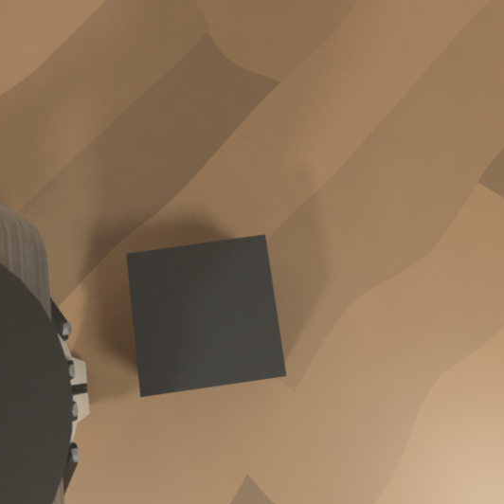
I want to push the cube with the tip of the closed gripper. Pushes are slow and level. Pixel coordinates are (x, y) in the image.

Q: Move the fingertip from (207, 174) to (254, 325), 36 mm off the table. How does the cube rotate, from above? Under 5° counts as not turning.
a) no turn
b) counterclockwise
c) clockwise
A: c

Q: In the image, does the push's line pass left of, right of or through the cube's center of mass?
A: Right of it

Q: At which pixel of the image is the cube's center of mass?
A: (210, 318)

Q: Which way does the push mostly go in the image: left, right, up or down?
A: down
